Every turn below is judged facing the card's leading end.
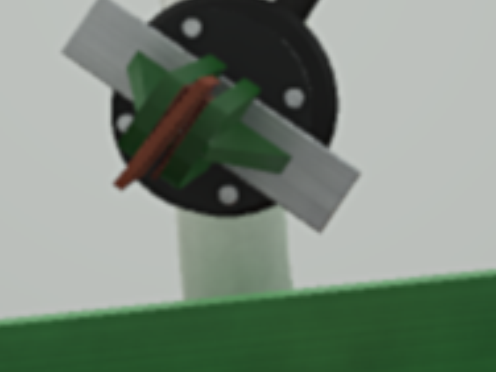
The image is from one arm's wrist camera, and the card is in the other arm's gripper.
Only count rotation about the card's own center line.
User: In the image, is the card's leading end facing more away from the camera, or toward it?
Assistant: toward
